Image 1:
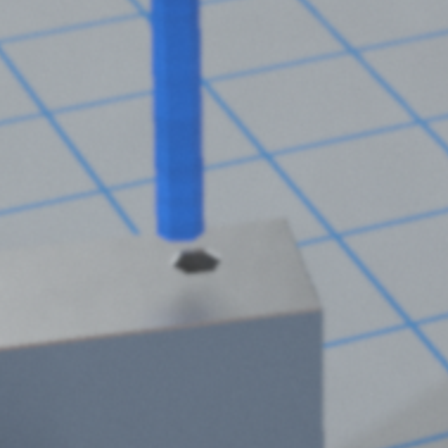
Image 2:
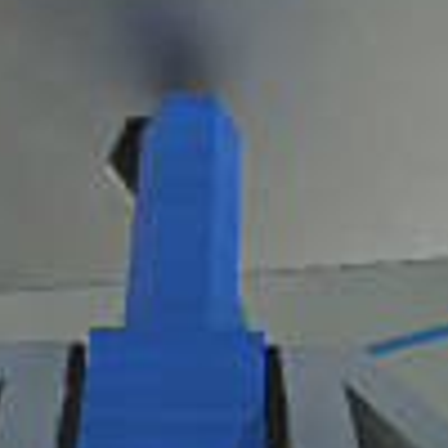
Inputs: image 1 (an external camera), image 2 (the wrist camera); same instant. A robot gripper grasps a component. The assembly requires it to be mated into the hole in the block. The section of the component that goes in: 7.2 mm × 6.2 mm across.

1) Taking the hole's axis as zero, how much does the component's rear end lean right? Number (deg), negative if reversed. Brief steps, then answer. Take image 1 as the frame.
Leading end at (180, 233)
30 mm back along its center line: (176, 42)
If it were straight, that would be at (174, 53)
The difference has a component of 2.1 px right
At about 6.95 px/mm, that's 2.1 / 6.95 = 0.3 mm
Its rear end leans asin(0.3 / 30) = 1° that way, so its leading end points left
=> 1

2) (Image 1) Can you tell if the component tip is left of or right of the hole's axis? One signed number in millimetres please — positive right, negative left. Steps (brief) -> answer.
Leading end at (180, 233), hole at (196, 260)
Gap along the axis ≈ 7.6 mm
Pushed straight in, it lands at (181, 277)
Its miss has a component of 15.0 px left
Scale that way ≈ 6.65 px/mm
Offset = 15.0 / 6.65 = 2.3 mm
=> -2.3

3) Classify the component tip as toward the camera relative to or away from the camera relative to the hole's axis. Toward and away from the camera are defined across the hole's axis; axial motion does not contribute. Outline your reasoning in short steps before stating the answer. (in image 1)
Image 1: leading end at (180, 233), hole at (196, 260)
Image 2: leading end at (190, 132), hole at (156, 160)
Let g be the gap along the axis, d the offset away from image 1's camera, and s the offset to the right in image 1
s ≈ -2.3 mm
In image 1 it looks 4.1 mm out along the axis: 0.85 g + 0.52 d = 4.1
In image 2 it looks -2.2 mm out along the axis: 0.28 g + 0.96 d - 0.04 s = -2.2
Solving: g = 7.6 mm, d = -4.6 mm
=> Toward

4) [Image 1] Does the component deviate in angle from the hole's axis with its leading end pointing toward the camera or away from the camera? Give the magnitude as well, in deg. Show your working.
Leading end at (180, 233)
30 mm back along its center line: (176, 42)
If it were straight, that would be at (174, 53)
The difference has a component of 12.8 px away from the camera
At about 3.19 px/mm, that's 12.8 / 3.19 = 4.0 mm
Its rear end leans asin(4.0 / 30) = 8° that way, so its leading end points toward the camera
=> Toward, 8°
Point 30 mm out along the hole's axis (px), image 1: (191, 85)
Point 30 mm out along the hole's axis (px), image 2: (151, 287)
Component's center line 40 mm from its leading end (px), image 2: (176, 399)
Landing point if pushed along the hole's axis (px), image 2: (190, 105)
